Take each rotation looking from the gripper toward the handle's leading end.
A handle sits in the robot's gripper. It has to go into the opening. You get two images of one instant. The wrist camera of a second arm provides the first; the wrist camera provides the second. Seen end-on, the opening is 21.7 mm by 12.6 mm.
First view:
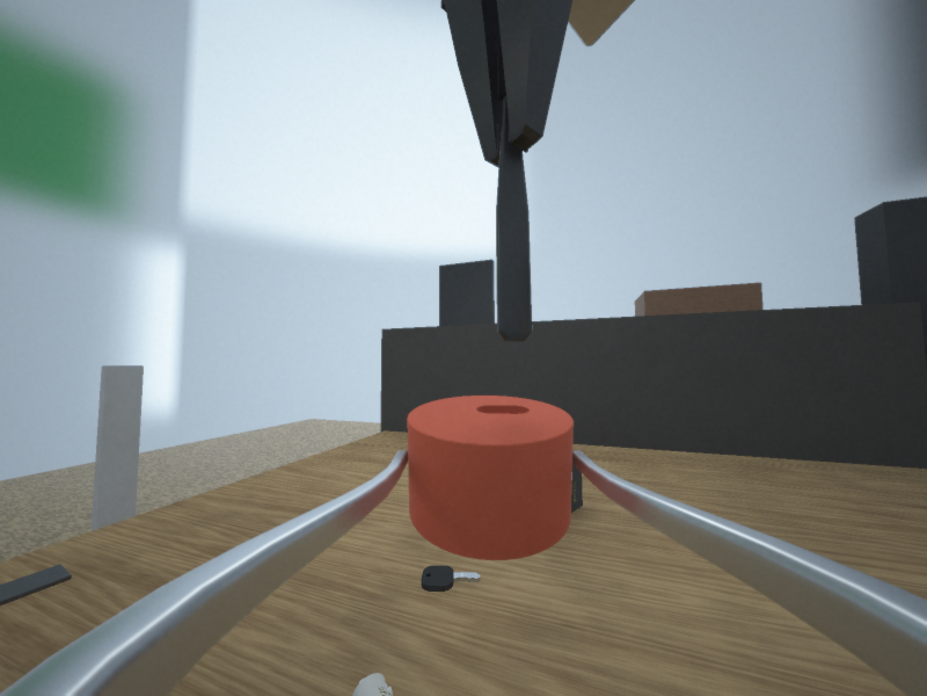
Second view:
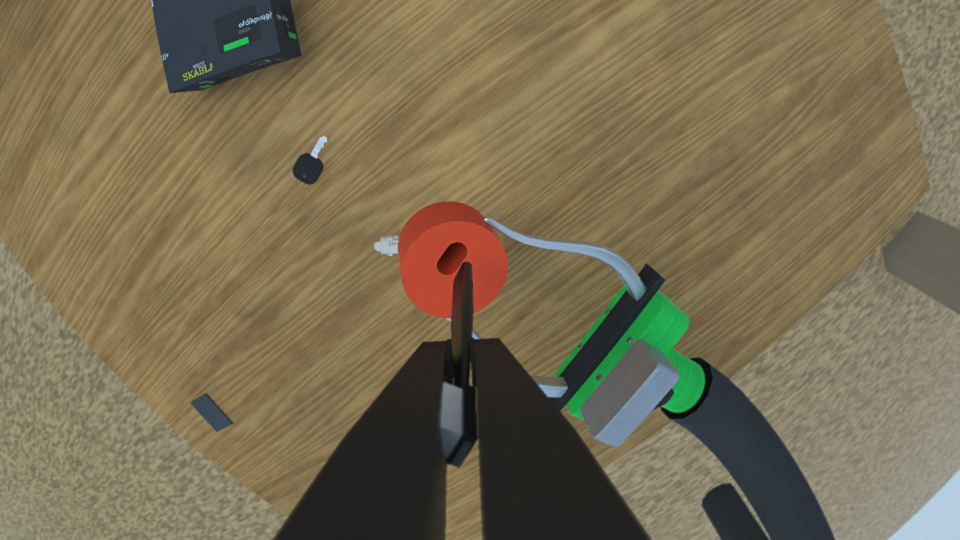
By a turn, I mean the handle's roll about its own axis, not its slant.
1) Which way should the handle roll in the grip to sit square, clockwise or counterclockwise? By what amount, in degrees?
Counterclockwise, 28°

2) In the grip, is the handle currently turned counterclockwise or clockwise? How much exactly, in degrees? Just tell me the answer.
Clockwise, 28°
